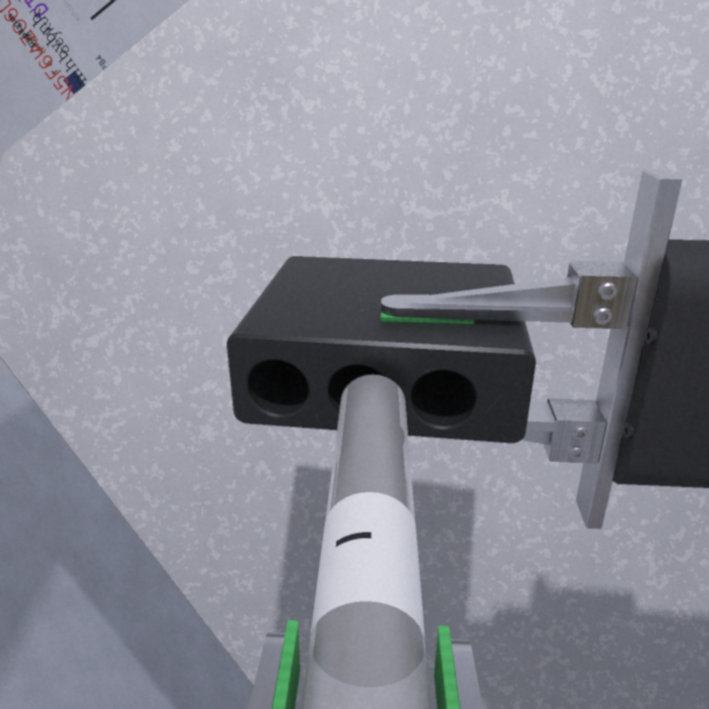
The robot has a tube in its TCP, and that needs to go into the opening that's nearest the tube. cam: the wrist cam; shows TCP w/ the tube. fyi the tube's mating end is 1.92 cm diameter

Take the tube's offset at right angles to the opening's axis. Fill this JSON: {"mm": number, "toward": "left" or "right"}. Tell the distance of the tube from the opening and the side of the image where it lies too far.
{"mm": 4.8, "toward": "right"}
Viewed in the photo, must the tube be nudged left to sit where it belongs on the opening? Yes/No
Yes
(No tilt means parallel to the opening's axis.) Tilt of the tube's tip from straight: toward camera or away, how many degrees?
Away, 5°
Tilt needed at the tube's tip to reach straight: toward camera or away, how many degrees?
Toward, 5°
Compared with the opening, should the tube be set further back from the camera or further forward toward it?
Further back
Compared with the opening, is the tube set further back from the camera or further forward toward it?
Further forward
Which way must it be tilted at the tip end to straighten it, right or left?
right
